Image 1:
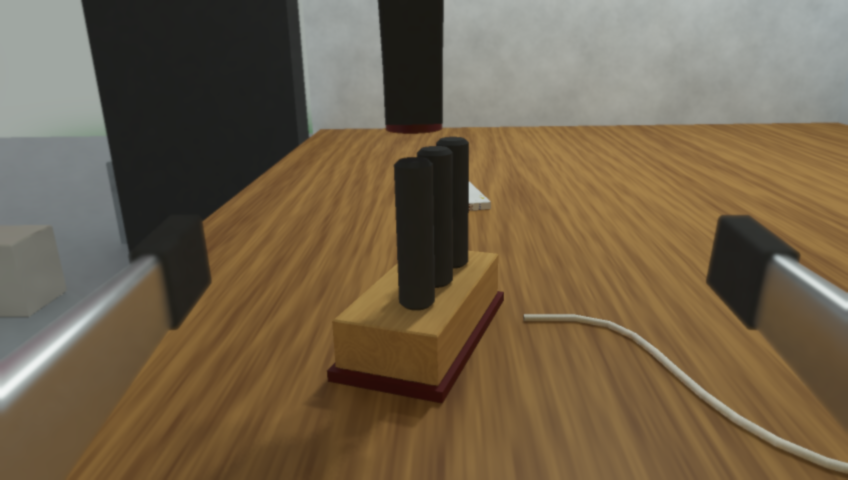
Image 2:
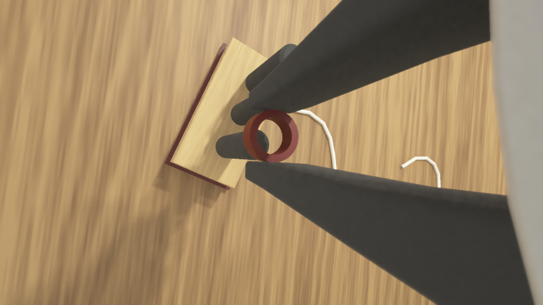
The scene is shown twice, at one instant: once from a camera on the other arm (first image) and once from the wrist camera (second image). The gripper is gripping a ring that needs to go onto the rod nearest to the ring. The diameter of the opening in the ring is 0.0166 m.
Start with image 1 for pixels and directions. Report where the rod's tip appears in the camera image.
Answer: [413, 159]
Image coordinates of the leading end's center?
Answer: [414, 129]
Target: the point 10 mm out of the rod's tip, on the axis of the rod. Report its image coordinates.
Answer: [412, 135]
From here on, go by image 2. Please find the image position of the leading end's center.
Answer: [266, 137]
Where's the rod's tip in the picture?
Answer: [256, 144]
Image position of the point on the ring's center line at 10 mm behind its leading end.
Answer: [274, 136]
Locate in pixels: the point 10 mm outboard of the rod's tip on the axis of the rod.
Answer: [262, 143]
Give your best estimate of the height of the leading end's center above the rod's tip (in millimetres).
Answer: 11.9 mm
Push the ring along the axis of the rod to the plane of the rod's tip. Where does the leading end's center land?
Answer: [257, 138]
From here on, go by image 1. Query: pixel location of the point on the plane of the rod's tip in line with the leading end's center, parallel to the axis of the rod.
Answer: [414, 158]
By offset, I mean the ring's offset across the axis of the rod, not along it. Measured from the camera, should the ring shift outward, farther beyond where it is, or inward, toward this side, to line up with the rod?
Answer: Inward
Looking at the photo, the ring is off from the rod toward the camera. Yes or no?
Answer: No
